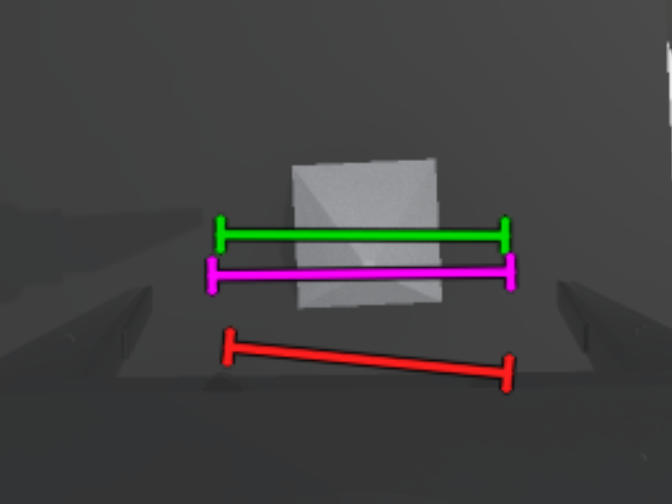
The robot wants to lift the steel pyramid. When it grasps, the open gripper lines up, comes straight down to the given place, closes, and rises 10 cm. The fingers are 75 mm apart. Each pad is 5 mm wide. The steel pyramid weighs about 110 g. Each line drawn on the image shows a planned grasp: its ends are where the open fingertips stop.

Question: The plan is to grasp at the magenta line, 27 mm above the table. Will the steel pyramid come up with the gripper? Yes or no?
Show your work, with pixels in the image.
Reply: Open fingertips: [212, 275] and [510, 271]
Way in: clear.
Between the pads: nothing. They close 3 mm short of it.
Answer: No
